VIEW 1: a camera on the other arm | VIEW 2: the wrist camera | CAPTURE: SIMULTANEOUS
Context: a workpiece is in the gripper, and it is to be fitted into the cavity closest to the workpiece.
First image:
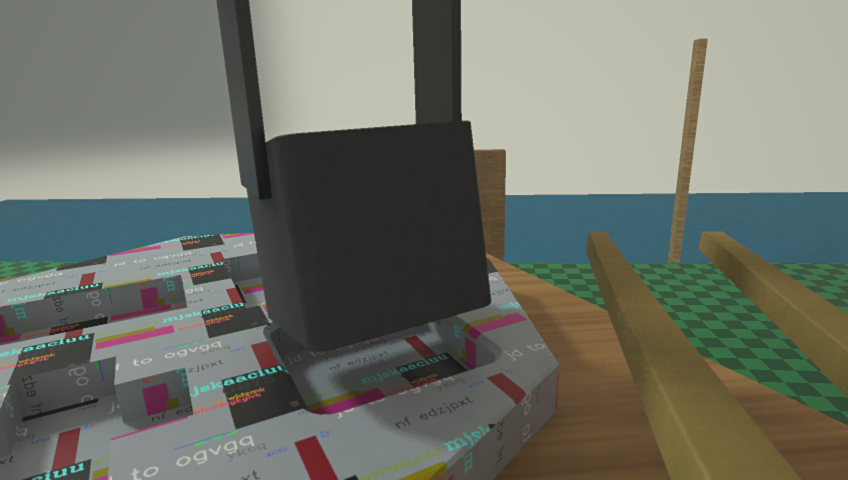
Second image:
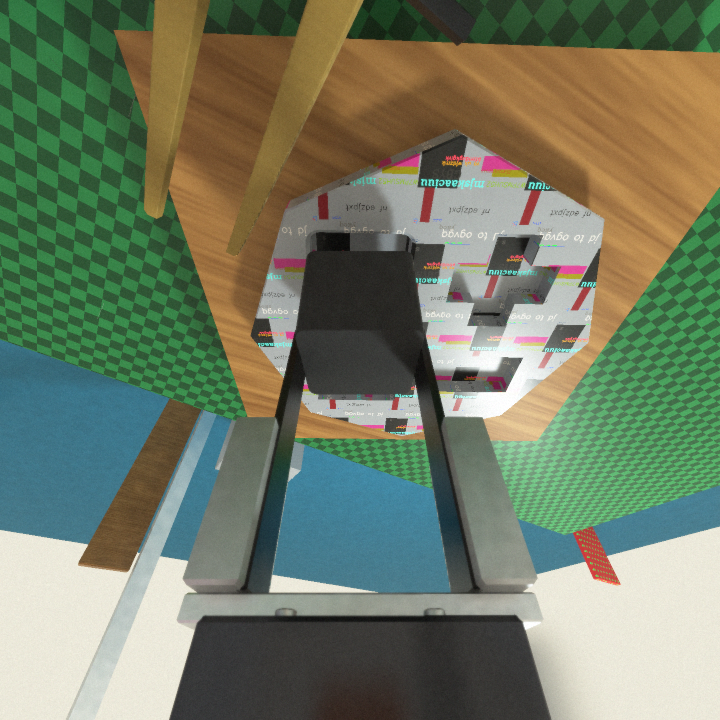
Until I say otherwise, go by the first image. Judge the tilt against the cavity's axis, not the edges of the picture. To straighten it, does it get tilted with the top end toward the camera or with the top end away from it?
Top toward
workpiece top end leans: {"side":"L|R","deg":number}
{"side":"L","deg":5}
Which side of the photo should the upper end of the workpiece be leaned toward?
The right.
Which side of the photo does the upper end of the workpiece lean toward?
The left.
